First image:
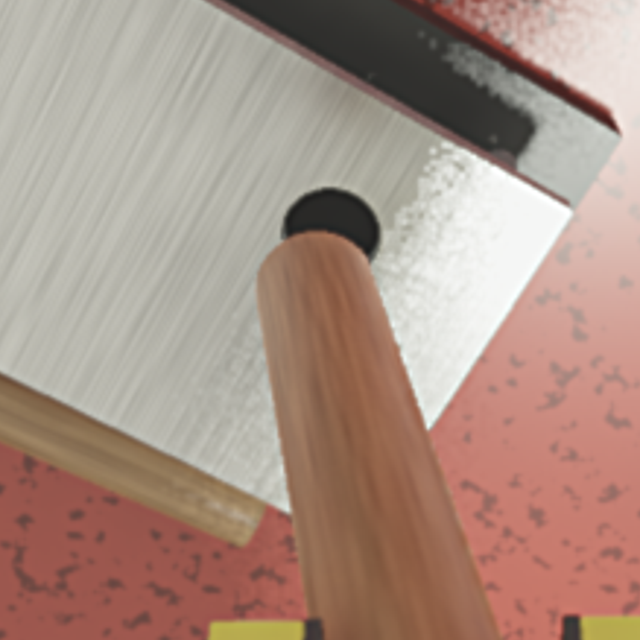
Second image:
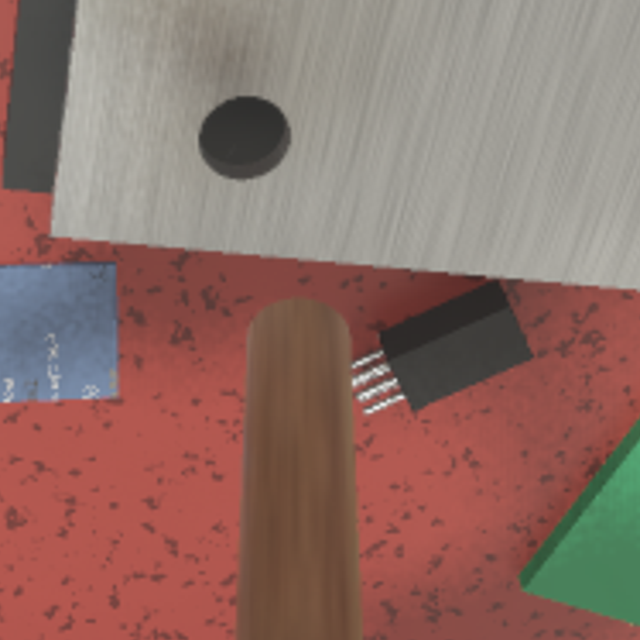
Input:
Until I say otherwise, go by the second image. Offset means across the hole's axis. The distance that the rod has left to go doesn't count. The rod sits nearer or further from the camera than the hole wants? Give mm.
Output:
Further, 7 mm.

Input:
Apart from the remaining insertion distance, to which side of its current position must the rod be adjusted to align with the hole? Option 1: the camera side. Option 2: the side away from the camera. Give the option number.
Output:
1

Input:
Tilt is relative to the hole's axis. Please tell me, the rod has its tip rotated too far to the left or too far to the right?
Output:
Too far to the right.

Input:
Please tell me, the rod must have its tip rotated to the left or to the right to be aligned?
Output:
To the left.

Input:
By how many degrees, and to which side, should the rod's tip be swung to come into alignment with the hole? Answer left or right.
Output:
9 degrees, left

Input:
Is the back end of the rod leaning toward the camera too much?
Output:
No

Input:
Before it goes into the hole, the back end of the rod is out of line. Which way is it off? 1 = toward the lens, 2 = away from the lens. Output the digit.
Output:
2
